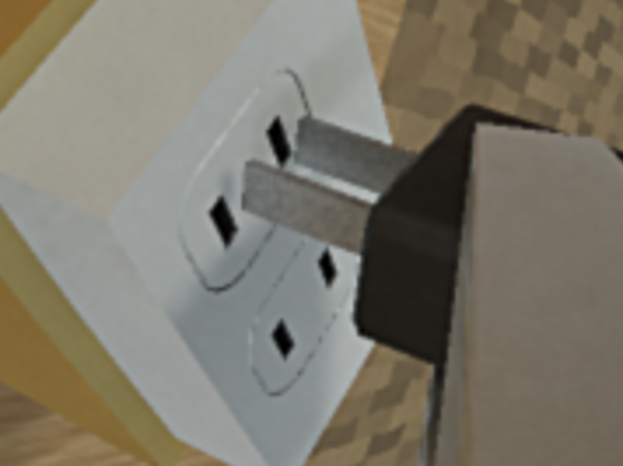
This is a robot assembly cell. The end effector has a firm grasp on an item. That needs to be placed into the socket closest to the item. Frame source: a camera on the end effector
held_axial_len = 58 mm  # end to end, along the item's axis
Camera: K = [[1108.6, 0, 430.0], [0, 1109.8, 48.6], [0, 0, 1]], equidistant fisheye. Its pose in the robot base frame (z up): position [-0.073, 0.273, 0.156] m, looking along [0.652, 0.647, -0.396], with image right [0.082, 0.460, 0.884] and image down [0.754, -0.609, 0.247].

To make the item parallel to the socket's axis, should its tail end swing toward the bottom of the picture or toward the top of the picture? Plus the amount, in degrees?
1 degree up
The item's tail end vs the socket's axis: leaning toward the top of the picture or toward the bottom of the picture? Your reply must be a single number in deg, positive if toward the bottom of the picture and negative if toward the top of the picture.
1
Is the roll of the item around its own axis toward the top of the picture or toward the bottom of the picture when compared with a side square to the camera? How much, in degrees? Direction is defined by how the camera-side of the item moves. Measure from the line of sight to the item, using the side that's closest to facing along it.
35 degrees down
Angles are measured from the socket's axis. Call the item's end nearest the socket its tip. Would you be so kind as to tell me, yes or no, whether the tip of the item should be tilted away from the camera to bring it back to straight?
Yes
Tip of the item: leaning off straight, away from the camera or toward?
Toward
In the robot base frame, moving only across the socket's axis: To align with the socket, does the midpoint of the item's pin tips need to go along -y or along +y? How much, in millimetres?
2.1 mm -y
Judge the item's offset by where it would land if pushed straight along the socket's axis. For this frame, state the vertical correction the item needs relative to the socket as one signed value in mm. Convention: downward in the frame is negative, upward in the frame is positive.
-3.2 mm
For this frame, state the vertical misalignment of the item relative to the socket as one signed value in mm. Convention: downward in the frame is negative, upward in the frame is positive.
+3.2 mm
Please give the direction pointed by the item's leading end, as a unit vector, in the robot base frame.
[-0.10, -0.06, -0.99]
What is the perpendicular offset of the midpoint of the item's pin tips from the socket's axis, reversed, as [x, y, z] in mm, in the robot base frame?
[2.5, -2.1, 0.0]
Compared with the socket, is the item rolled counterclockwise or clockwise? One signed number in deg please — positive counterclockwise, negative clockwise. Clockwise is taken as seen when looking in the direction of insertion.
-26
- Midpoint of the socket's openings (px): [252, 181]
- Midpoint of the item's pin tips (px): [272, 160]
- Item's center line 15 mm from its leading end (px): [386, 202]
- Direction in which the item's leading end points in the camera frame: [-0.91, -0.29, 0.29]
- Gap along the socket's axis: 2.0 mm
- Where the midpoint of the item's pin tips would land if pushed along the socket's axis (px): [258, 155]
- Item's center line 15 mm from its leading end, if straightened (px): [381, 198]
